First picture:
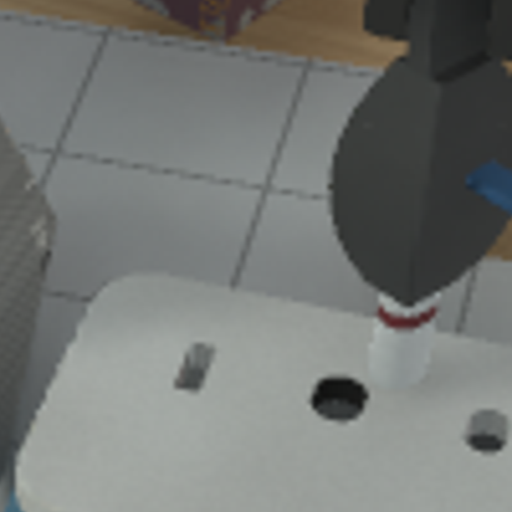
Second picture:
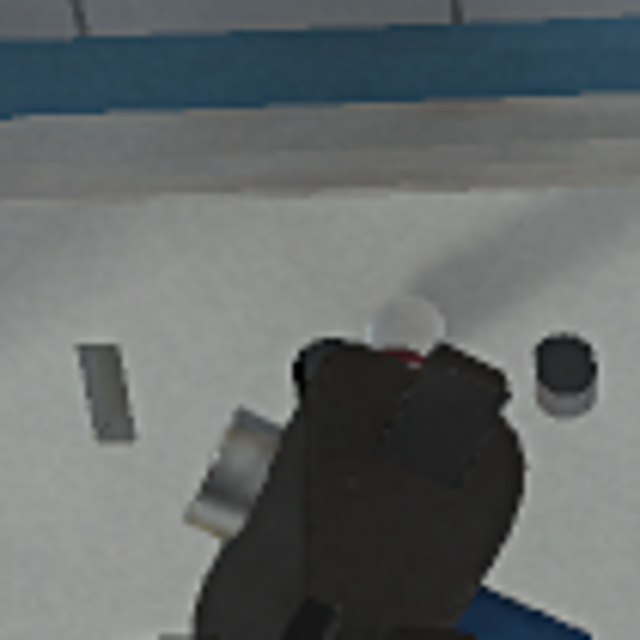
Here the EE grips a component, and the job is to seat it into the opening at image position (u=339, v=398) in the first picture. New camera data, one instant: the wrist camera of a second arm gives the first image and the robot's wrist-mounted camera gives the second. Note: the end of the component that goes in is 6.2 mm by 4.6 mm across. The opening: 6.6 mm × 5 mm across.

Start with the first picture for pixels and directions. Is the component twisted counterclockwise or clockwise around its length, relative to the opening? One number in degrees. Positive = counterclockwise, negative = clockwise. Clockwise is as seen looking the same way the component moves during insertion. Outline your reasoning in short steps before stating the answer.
Across its tip, its midline runs from (380, 361) to (415, 384)
Matched to the opening, that would run from (374, 368) to (420, 378)
So it's rolled about 31° clockwise
=> -31
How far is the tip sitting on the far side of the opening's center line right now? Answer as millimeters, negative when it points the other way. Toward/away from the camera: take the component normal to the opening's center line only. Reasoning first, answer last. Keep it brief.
The first picture: tip at (397, 373), opening at (339, 398)
The second picture: tip at (402, 338), opening at (335, 385)
Let g be the gap along the axis, d the offset away from the first picture's camera, and s the offset to the right in the first picture
s ≈ 5.3 mm
In the first picture it looks 3.2 mm out along the axis: 0.74 g + 0.67 d - 0.01 s = 3.2
In the second picture it looks -3.9 mm out along the axis: 0.49 g - 0.79 d - 0.38 s = -3.9
Solving: g = 1.4 mm, d = 3.3 mm
=> 3.3
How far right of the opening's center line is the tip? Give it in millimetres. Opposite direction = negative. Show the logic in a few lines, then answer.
Tip at (397, 373), opening at (339, 398)
Gap along the axis ≈ 1.4 mm
Pushed straight in, it lands at (395, 383)
Its miss has a component of 54.1 px right
Scale that way ≈ 10.28 px/mm
Offset = 54.1 / 10.28 = 5.3 mm
=> 5.3
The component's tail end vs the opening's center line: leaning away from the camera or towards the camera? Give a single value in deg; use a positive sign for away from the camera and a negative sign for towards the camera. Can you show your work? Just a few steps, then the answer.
If it were straight, the component would be seen about 49° from end-on
It's seen about 51° from end-on
Its tail end leans 51 - 49 = 2° away from the camera, so its tip points towards the camera
=> 2
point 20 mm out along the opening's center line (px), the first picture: (359, 243)
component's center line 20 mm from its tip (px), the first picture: (423, 212)
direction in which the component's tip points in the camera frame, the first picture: [0.04, 0.76, 0.65]
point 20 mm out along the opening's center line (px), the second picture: (292, 557)
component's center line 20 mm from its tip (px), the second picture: (369, 493)
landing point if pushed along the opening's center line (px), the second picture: (404, 327)
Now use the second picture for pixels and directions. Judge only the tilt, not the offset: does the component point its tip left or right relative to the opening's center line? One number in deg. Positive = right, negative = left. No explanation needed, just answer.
1
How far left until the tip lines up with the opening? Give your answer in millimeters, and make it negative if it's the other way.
3.4
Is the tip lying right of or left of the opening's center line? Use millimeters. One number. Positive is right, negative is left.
3.4
